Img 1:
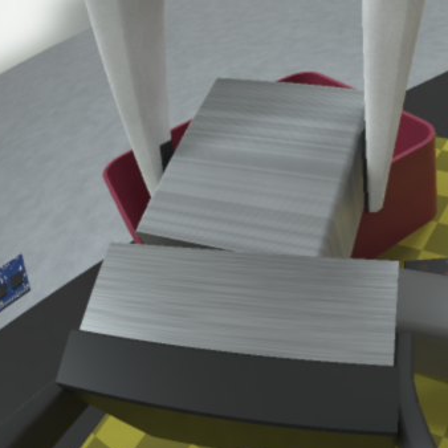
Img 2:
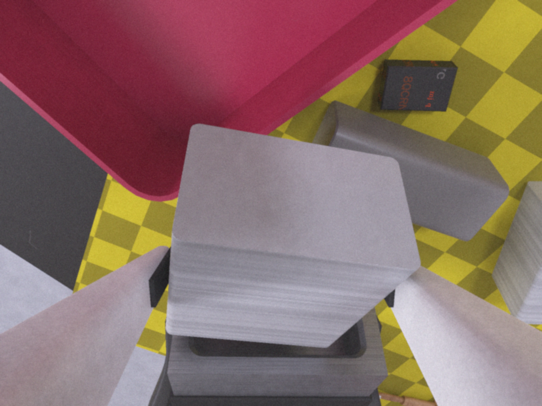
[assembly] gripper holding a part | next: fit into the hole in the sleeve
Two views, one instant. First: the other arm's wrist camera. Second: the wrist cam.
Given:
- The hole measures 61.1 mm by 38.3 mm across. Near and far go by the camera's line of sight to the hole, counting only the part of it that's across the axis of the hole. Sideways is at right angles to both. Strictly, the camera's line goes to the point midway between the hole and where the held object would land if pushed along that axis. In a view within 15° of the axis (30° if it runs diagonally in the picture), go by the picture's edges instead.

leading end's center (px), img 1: x=236, y=275
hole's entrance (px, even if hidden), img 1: x=263, y=300
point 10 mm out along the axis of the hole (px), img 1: x=269, y=270
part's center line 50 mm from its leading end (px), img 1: x=285, y=145
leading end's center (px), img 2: x=252, y=293
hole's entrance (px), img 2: x=277, y=302
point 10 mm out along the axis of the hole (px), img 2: x=280, y=290
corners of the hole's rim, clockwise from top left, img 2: x=202, y=258, x=348, y=262, x=363, y=353, x=192, y=351
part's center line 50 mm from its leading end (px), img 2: x=287, y=220
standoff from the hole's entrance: 7.5 mm
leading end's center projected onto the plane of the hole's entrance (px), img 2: x=251, y=302
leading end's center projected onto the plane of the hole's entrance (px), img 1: x=231, y=297
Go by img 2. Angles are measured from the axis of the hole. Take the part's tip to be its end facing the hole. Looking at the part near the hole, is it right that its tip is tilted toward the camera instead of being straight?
No
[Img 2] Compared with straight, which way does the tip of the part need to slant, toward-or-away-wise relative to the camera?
Toward the camera
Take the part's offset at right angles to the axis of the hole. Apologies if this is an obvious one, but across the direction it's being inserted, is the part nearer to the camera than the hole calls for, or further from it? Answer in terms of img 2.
nearer
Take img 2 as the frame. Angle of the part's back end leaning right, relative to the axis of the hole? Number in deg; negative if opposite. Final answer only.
8
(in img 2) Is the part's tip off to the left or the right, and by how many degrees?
The left, 8°
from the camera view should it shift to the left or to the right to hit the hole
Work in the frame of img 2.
to the right
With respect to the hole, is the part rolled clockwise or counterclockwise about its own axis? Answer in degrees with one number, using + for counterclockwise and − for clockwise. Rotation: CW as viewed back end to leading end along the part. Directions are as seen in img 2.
-1
